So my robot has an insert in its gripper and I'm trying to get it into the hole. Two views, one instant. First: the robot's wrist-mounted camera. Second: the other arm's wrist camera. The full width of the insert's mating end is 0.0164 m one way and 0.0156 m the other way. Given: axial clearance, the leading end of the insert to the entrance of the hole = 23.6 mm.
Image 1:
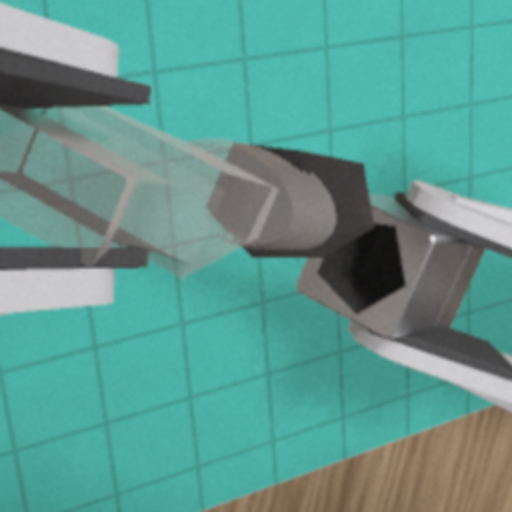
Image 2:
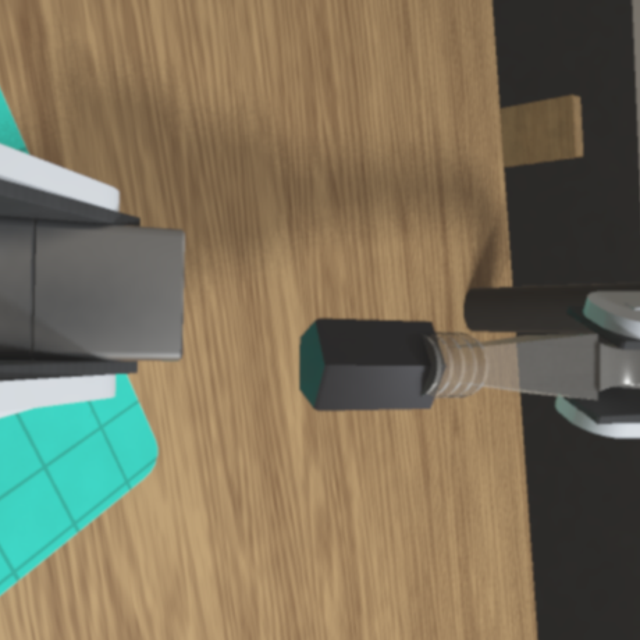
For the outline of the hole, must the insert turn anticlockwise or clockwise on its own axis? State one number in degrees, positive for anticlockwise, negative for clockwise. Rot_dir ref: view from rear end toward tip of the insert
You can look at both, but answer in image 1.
0.3
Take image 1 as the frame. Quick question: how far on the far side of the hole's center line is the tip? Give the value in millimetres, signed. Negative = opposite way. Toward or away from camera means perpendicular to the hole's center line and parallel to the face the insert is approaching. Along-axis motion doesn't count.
-5
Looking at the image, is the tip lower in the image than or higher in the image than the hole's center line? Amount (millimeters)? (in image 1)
Higher, 10 mm
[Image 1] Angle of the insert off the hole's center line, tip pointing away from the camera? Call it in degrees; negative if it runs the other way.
0.0
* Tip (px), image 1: (331, 203)
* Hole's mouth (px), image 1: (362, 263)
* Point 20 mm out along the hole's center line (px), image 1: (312, 264)
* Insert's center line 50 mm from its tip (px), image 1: (140, 183)
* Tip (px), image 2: (309, 364)
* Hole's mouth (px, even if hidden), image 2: (175, 298)
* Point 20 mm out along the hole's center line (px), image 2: (290, 302)
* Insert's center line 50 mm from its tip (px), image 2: (544, 365)
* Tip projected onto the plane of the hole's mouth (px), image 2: (174, 363)
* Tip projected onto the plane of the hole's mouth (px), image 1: (389, 209)
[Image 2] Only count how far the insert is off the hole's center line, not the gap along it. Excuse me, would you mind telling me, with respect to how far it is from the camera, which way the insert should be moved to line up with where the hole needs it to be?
Farther from the camera
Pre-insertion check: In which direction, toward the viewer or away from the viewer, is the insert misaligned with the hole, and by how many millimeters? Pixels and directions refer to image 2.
Toward the viewer, 1 mm
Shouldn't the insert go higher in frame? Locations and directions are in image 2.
Yes
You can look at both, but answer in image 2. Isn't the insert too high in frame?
No
